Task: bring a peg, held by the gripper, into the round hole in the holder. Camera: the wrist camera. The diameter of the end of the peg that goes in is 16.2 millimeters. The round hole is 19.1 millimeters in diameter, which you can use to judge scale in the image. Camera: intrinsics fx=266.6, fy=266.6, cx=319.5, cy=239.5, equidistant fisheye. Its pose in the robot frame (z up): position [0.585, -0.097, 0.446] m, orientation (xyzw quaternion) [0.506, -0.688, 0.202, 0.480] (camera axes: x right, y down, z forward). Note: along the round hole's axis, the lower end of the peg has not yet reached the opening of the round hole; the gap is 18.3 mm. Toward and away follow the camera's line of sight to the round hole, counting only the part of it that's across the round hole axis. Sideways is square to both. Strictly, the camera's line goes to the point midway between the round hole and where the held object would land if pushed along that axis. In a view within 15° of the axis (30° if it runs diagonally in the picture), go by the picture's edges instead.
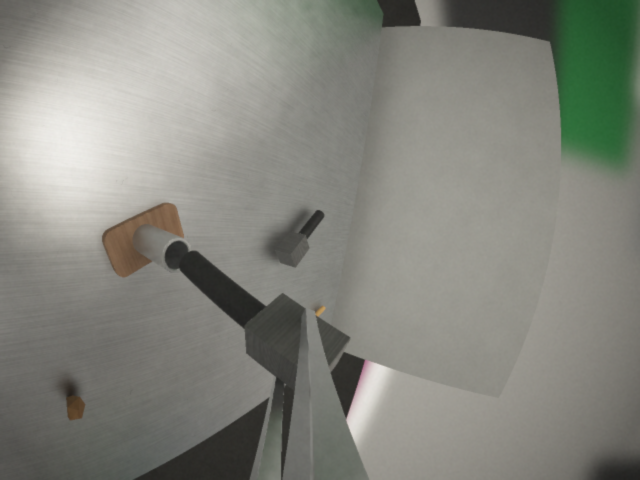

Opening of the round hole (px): [177, 255]
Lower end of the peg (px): [190, 262]
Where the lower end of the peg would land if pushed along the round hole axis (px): [175, 254]
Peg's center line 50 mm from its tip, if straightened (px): [248, 289]
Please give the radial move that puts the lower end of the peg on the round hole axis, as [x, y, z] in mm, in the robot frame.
[-1.4, -1.6, 0.0]
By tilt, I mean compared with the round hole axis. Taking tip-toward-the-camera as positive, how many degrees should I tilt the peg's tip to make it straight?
-10 degrees
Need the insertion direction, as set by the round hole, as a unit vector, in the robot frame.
[0.00, 0.00, -1.00]
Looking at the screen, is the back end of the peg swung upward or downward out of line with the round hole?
downward
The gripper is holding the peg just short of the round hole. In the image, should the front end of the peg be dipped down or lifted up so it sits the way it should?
down
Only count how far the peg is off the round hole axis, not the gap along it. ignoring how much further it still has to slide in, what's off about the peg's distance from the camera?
it's too close
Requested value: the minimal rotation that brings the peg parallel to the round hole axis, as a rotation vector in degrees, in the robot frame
[3, 16, 0]
